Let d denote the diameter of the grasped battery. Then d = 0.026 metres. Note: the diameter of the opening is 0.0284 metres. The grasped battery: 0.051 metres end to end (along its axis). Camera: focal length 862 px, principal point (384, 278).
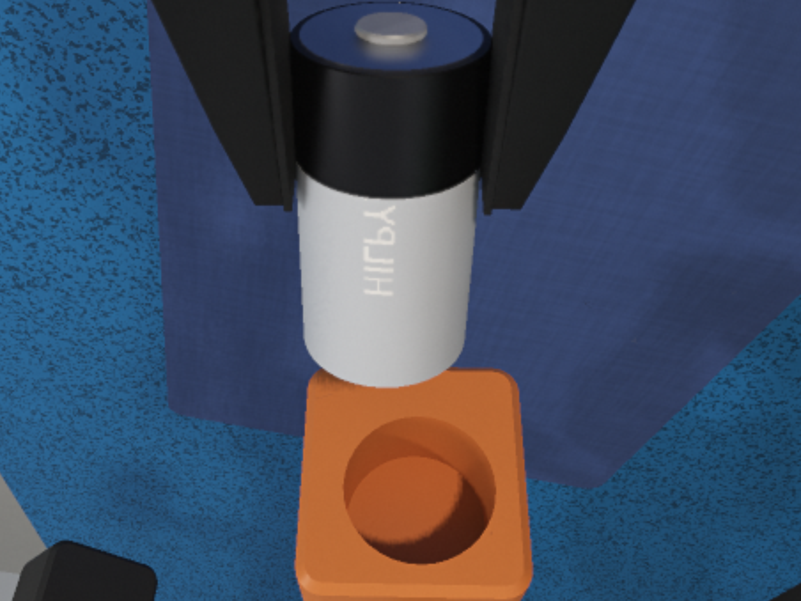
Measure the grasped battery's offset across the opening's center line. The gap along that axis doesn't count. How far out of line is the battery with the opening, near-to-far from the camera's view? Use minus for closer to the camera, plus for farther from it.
+13.1 mm
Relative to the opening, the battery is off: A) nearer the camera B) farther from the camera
B
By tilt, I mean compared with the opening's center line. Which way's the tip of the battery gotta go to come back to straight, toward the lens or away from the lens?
Away
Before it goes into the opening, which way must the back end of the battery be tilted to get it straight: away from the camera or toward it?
The back end must be tilted 20° toward the camera.
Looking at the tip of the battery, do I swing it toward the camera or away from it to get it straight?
Away
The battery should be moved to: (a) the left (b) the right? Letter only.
b
